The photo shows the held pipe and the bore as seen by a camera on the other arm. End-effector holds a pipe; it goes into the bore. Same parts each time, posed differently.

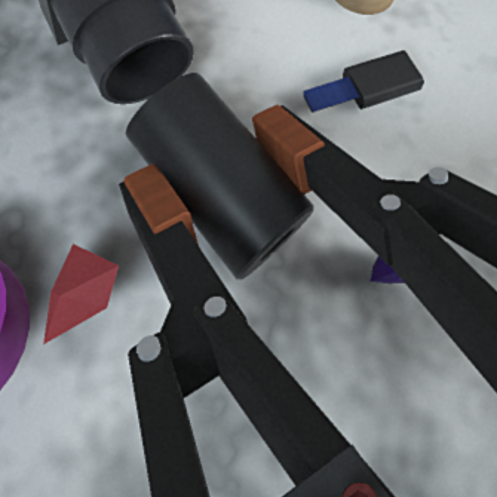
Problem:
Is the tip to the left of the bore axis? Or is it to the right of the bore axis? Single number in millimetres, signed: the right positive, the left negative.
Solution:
-1

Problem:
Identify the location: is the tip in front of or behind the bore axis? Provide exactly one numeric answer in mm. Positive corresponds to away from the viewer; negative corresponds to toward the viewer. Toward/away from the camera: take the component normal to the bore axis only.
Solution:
-2

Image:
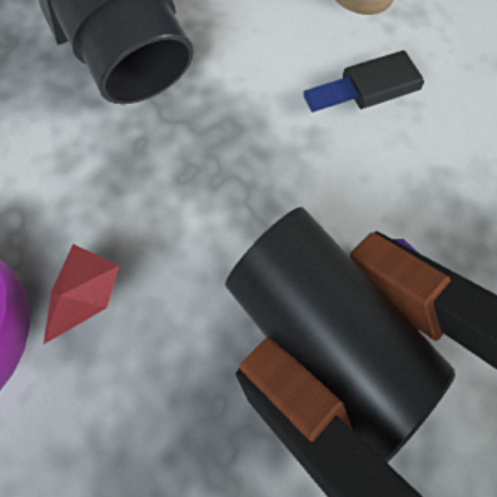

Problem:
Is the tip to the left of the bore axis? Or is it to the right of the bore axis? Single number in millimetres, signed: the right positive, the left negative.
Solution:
5

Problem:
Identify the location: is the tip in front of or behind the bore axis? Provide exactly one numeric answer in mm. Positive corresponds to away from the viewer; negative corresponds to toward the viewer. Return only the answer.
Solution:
1

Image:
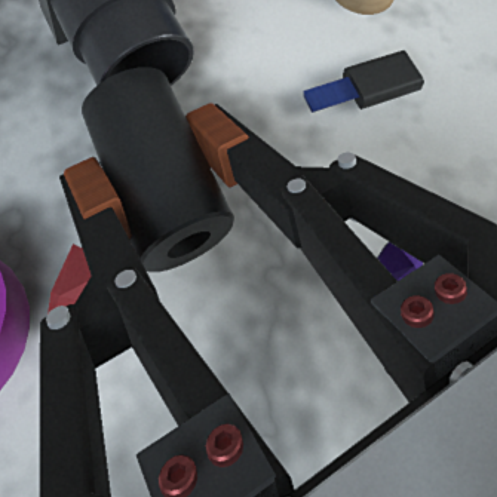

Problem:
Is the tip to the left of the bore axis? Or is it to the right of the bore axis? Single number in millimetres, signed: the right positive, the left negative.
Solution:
-10

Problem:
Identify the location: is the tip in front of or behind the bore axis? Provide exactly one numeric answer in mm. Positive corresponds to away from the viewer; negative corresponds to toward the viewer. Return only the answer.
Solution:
5

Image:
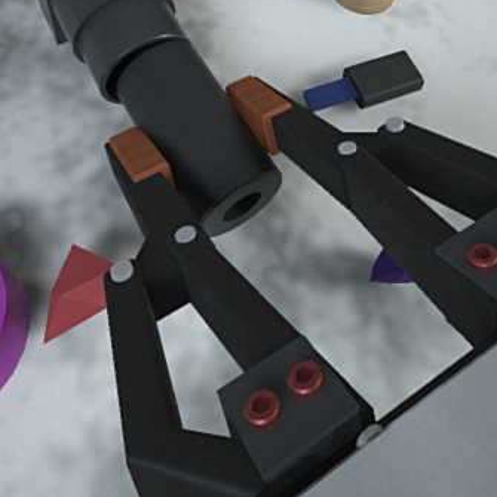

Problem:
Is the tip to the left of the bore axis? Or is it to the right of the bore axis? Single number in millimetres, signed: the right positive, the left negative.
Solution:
2

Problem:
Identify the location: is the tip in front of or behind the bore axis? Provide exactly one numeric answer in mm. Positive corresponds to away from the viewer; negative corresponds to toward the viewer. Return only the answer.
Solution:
2

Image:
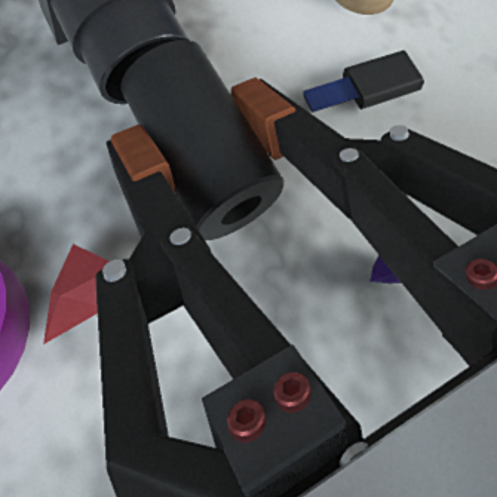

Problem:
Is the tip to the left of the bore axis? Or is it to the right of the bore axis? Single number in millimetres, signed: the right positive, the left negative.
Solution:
4

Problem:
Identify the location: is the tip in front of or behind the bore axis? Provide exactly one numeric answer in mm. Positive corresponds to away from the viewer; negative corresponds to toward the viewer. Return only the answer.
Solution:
1

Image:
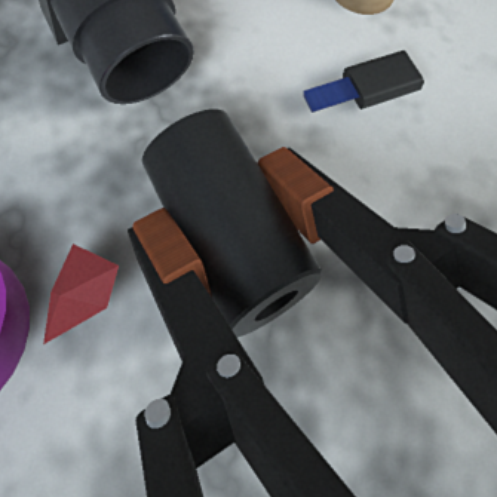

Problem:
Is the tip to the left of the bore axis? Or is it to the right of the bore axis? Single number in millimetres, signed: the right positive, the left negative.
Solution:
0

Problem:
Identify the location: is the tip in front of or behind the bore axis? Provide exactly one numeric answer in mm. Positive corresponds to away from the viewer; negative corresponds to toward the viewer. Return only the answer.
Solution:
0

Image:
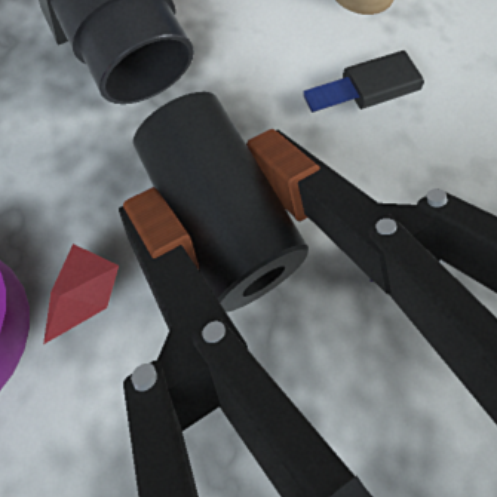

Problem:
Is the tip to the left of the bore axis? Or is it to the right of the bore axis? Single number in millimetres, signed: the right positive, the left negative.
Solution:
0

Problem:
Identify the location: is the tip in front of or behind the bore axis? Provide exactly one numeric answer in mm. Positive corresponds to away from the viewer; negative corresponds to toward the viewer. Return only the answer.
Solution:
0

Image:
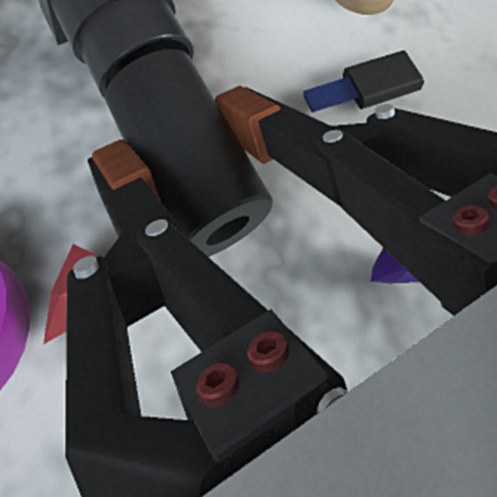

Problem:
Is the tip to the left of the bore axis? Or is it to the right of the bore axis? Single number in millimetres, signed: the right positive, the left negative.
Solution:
-1

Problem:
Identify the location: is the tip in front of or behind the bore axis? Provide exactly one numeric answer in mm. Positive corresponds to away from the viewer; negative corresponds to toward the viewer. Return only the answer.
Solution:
-5
